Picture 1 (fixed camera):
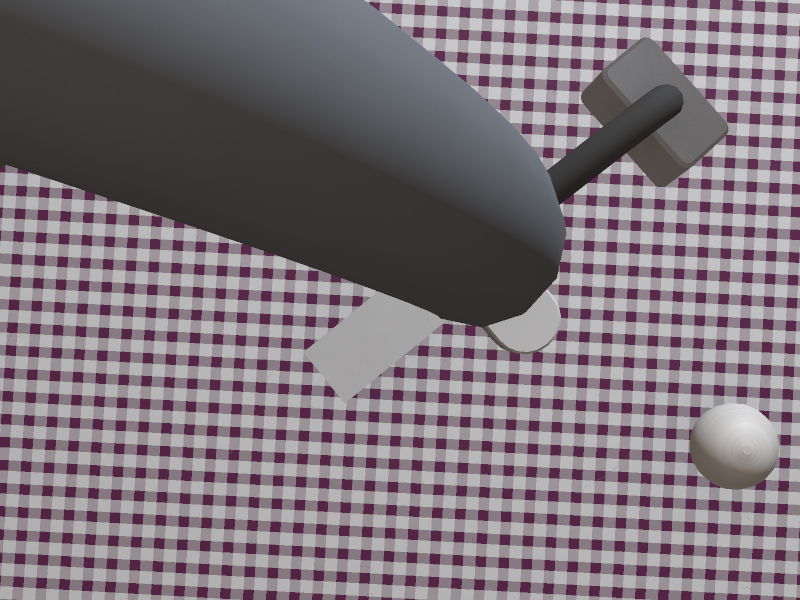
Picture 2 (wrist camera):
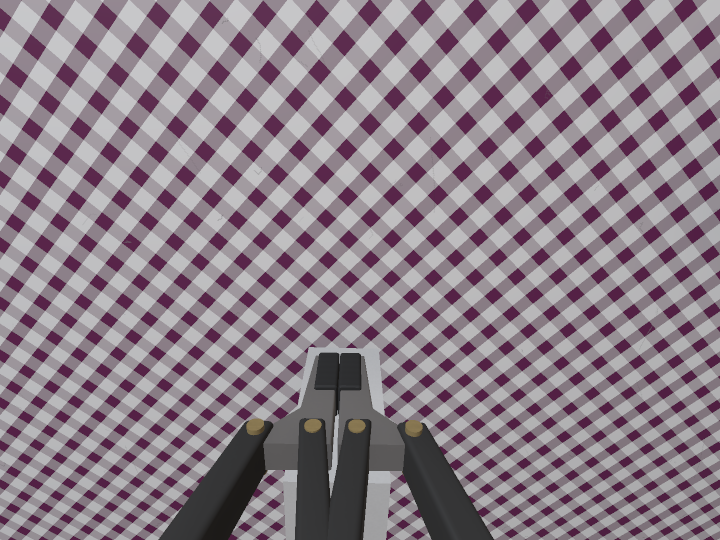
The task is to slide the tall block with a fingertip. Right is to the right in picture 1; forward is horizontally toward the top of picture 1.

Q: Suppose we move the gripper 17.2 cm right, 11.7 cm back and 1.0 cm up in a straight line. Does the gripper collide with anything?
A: No
